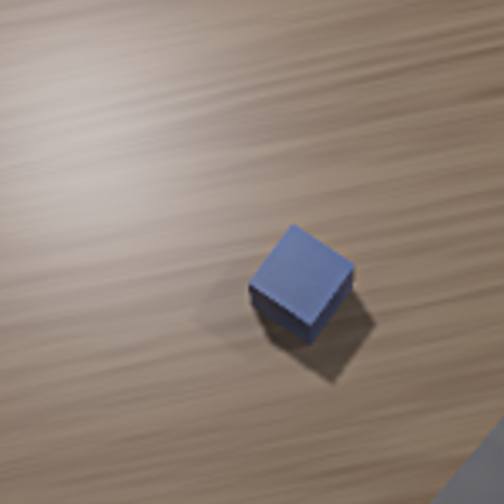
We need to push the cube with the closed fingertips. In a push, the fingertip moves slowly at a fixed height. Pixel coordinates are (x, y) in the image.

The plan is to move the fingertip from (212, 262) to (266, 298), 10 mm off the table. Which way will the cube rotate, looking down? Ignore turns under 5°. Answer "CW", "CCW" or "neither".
CCW
